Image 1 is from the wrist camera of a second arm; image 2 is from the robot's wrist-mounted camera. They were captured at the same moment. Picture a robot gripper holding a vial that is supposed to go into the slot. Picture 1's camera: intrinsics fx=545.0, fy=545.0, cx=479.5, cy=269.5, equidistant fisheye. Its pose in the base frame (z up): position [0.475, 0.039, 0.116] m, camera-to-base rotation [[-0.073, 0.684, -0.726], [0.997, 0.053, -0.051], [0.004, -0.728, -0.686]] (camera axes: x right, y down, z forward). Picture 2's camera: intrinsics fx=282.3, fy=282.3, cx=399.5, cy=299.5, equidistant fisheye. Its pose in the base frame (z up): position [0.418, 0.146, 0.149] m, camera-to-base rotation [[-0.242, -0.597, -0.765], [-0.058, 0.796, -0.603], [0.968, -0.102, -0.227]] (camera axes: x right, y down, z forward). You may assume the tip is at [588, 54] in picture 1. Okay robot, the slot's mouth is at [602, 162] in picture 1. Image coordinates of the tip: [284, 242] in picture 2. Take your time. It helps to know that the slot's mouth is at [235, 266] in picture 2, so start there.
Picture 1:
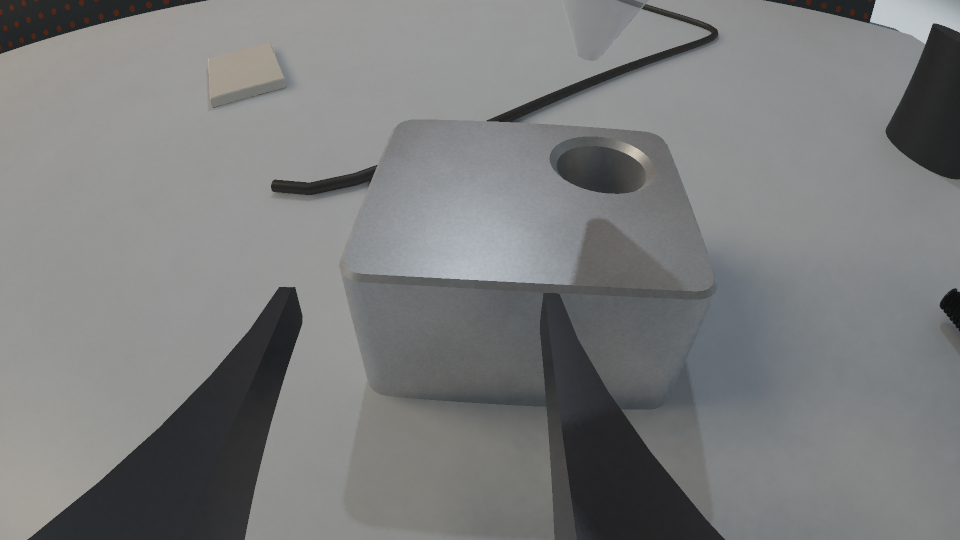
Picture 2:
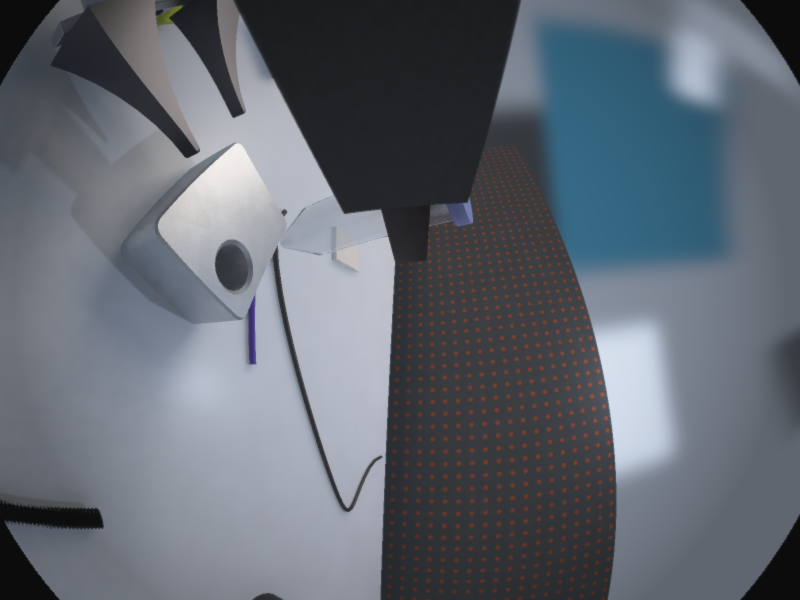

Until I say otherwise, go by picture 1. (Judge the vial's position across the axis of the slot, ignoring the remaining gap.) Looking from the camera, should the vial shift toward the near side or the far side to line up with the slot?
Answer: Far side

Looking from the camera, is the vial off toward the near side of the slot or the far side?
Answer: Near side
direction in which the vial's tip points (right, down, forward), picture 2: [-0.91, 0.15, 0.40]
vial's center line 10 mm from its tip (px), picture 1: [596, 16]
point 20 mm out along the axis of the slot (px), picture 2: [263, 259]

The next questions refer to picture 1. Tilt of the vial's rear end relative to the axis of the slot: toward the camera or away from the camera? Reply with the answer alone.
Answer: toward
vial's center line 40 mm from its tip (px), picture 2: [355, 216]
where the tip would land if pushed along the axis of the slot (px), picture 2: [239, 254]
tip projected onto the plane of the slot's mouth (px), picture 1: [575, 163]
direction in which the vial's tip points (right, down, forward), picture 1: [-0.06, 0.59, 0.80]

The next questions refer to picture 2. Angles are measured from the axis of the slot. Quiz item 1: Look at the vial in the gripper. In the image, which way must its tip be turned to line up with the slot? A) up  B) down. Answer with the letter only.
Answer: A

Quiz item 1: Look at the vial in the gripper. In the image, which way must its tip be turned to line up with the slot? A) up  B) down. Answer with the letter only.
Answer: A
